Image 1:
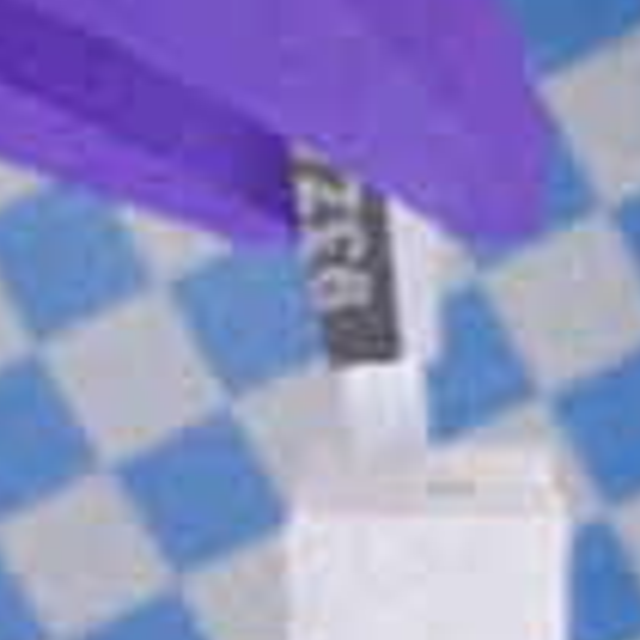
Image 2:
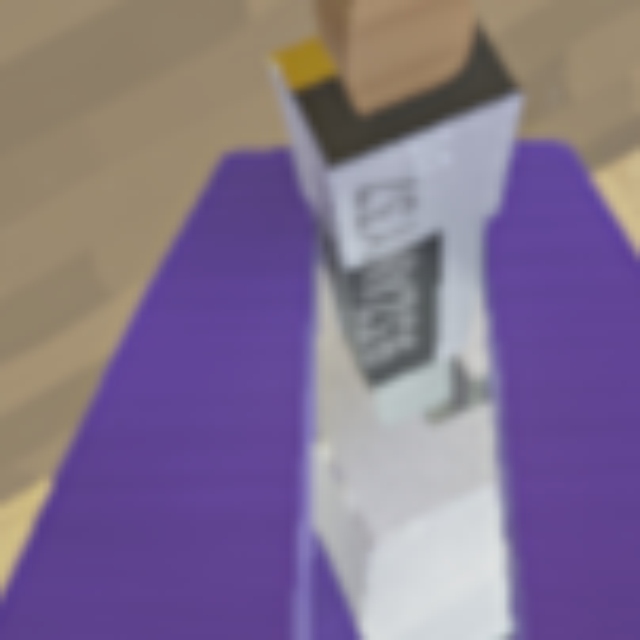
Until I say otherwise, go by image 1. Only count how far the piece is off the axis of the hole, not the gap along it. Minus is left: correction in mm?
3 mm
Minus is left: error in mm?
-3 mm
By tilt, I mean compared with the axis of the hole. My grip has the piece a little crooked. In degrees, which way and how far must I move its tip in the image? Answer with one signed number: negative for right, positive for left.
5°
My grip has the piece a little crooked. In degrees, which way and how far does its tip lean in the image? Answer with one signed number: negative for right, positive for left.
-5°
